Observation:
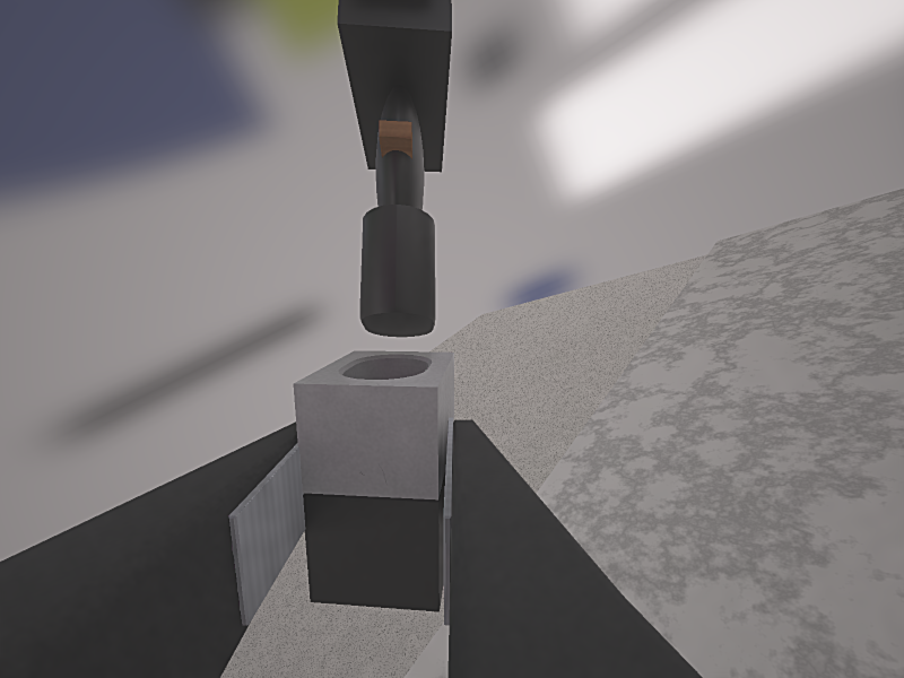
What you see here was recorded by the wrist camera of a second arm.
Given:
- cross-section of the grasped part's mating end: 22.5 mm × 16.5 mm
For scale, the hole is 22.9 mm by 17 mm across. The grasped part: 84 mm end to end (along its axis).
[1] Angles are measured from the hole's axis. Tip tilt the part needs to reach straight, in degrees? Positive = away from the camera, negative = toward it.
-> +22°
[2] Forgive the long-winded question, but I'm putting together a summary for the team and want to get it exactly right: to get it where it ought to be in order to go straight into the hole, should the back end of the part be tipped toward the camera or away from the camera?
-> Toward
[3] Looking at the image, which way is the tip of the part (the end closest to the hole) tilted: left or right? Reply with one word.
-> left
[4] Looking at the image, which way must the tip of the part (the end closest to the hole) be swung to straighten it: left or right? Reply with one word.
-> right
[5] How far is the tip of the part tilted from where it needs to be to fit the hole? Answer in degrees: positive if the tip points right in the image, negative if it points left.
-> -2°
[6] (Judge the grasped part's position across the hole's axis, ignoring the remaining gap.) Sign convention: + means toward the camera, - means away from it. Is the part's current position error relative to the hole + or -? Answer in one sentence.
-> The error is -.
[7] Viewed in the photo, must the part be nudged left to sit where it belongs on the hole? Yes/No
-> Yes
